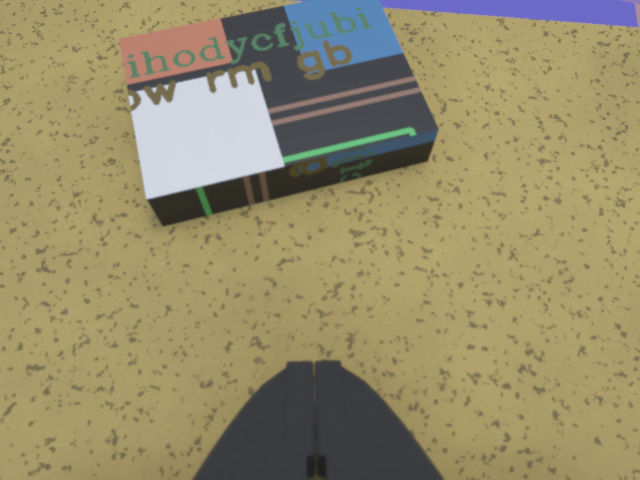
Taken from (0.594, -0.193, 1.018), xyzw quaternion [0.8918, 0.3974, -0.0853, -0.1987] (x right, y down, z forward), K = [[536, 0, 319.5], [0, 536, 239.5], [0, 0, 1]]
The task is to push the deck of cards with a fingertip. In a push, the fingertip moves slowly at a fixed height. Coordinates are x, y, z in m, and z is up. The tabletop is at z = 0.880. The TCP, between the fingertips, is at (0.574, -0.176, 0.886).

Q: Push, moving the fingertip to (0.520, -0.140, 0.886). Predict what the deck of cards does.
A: It slides along with almost no turn.

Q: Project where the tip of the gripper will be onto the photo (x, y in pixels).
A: (284, 149)
